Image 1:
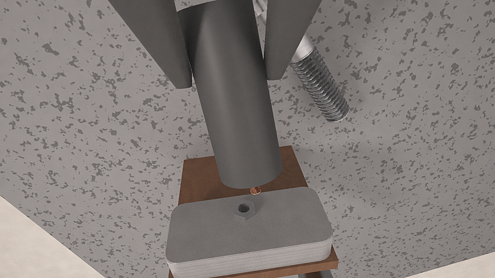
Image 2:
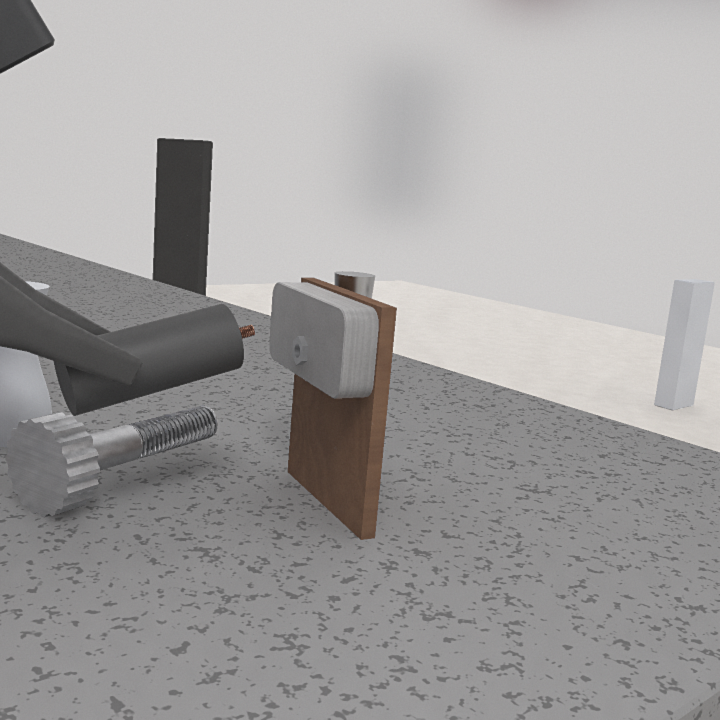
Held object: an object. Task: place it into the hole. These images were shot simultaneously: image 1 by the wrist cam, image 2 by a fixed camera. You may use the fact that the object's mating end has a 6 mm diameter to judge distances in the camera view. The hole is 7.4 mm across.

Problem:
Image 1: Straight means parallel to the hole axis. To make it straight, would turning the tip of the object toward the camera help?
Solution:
No
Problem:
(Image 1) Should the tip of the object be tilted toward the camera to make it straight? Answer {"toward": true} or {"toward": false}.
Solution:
{"toward": false}
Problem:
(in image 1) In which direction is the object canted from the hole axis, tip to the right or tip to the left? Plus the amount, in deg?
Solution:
5° right
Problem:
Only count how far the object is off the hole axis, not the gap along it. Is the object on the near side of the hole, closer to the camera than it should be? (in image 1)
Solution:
Yes
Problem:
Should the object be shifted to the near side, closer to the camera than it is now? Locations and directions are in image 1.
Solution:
No
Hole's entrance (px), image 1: (243, 207)
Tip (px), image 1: (256, 191)
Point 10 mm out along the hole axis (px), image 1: (242, 196)
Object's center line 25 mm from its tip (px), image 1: (246, 150)
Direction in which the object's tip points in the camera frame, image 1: [0.20, 0.91, 0.36]
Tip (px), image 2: (252, 330)
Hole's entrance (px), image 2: (297, 350)
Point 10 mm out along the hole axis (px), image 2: (278, 351)
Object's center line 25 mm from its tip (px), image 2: (206, 342)
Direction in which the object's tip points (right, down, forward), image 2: [0.85, -0.26, 0.46]
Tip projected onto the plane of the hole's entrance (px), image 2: (292, 329)
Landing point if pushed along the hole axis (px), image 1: (258, 217)
